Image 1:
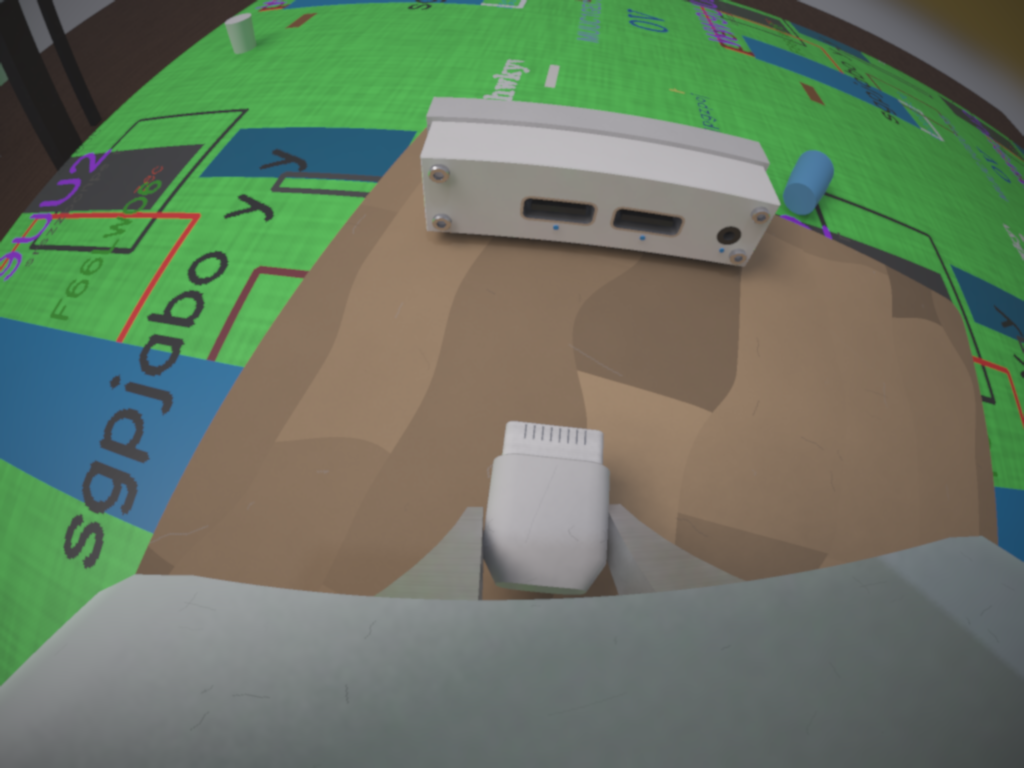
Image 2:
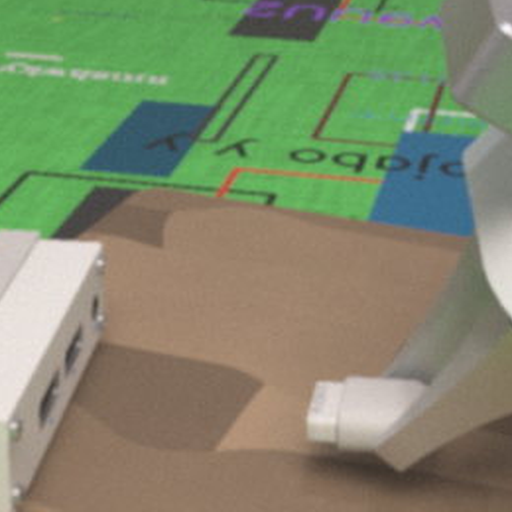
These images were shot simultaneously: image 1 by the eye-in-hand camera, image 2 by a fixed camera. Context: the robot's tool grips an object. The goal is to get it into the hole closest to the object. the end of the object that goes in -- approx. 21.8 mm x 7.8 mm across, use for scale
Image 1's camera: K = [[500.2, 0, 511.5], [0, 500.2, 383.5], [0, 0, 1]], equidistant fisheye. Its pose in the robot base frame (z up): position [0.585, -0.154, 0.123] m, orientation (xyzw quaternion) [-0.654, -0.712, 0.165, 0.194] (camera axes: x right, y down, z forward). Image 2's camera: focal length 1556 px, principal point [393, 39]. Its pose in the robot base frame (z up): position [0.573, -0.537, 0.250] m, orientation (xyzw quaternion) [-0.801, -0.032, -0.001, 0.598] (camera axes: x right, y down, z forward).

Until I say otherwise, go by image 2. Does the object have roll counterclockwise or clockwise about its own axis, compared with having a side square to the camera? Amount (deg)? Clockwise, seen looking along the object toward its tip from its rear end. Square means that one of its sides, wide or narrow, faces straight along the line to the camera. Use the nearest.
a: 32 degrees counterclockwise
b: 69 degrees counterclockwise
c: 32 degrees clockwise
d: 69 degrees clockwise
a
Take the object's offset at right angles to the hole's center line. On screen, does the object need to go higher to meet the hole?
No
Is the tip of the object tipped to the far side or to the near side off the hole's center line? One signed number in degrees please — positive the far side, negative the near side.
+3
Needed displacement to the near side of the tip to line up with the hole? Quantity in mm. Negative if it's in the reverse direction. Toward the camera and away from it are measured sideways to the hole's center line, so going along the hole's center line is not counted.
-1.1
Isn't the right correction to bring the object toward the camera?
No
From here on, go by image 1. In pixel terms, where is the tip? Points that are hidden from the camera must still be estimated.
[554, 433]
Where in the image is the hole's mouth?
[558, 211]
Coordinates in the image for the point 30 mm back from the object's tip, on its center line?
[542, 564]
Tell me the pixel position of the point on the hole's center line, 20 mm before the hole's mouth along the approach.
[558, 255]
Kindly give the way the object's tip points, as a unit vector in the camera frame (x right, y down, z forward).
[0.11, -0.85, 0.52]
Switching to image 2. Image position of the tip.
[312, 410]
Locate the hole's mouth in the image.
[49, 398]
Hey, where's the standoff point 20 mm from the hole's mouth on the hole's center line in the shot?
[118, 402]
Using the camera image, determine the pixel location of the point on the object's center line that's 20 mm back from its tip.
[381, 414]
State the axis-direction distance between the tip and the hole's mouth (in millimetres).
76.1 mm
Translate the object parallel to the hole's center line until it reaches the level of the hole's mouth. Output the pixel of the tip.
[49, 396]
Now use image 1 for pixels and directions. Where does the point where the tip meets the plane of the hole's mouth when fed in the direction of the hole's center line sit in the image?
[557, 208]
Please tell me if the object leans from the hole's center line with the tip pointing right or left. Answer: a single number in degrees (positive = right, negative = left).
+3
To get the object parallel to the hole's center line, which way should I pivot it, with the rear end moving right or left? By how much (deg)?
Right, 3 degrees
